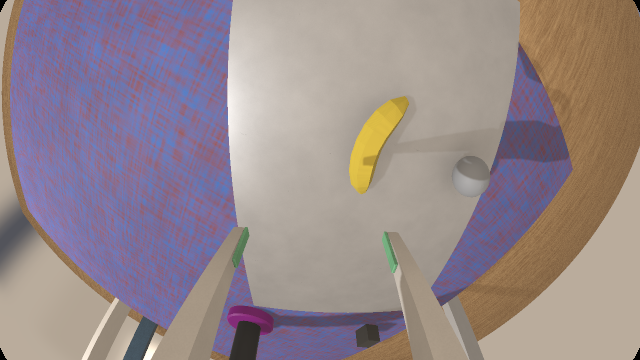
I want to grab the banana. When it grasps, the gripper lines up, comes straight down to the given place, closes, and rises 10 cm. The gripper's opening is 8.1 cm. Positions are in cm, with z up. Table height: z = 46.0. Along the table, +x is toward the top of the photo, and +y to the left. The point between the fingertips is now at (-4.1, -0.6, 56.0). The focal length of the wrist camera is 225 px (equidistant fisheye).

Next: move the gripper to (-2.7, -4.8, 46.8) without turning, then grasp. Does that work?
Yes
